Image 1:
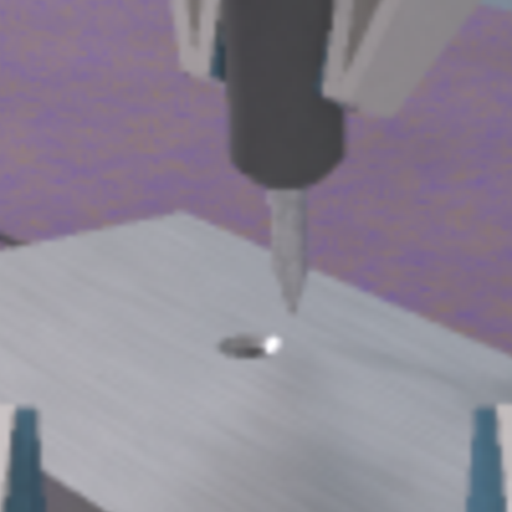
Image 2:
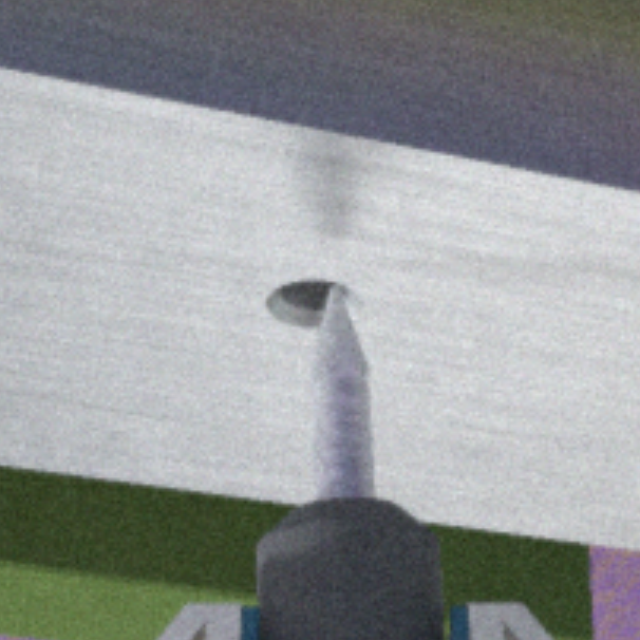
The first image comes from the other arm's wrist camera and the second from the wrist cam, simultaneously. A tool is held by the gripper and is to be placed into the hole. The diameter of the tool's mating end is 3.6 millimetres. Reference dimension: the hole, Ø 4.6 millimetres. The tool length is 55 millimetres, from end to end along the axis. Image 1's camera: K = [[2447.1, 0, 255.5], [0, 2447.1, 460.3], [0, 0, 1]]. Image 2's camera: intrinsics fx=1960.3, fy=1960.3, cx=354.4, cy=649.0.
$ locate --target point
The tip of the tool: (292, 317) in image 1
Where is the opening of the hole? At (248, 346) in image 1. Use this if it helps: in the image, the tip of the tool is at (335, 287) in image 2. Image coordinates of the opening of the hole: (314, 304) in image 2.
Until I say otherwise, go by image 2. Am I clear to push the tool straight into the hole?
No. Swing the tool's back end 3 degrees left and 5 degrees closer to the camera, pivoting on its tip. Move the tool 1.4 mm left and 5.4 mm farther from the camera. Then guide it straight in.
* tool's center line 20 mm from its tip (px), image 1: (286, 126)
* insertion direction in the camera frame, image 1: [0.02, 0.92, 0.39]
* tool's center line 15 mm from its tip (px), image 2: (346, 515)
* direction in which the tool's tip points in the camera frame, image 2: [-0.05, -0.97, 0.24]
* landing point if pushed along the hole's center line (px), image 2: (335, 262)
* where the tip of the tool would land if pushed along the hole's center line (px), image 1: (292, 334)
